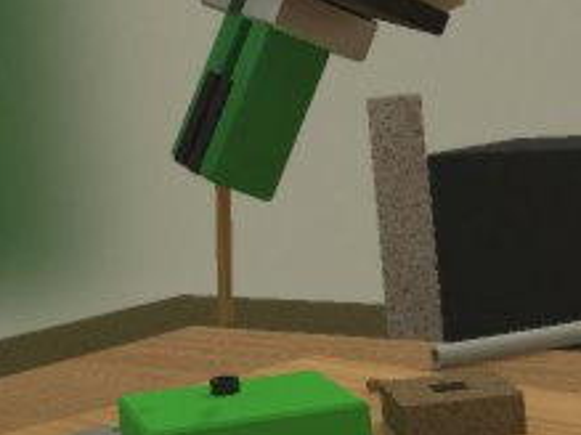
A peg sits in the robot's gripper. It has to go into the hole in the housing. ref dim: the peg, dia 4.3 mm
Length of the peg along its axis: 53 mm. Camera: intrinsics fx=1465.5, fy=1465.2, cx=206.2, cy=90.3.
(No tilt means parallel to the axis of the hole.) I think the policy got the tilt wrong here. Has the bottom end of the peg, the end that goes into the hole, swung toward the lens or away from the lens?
away
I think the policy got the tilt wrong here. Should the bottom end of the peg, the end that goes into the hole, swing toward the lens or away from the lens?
toward
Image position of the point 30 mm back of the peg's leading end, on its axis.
(223, 219)
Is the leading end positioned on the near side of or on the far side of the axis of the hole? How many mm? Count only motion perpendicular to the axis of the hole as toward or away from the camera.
Can't tell exactly from this view: probably between 8 mm to the near side and 8 mm to the far side. A closer look or another angle would help.
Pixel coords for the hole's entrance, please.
(224, 378)
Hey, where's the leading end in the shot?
(225, 322)
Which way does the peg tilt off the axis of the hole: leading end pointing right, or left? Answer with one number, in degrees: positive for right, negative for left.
-4.1
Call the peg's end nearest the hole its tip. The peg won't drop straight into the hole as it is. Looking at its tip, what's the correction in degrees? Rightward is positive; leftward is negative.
+4.1°
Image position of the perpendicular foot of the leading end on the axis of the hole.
(219, 322)
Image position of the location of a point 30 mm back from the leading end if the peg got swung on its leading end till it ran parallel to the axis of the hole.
(215, 216)
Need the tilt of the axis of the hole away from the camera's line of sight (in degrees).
78.4°
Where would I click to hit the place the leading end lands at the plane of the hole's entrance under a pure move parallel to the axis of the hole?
(230, 378)
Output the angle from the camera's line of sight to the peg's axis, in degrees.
70.4°
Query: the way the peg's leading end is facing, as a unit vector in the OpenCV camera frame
[0.02, 0.98, 0.18]
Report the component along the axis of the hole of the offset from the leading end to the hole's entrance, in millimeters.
16 mm
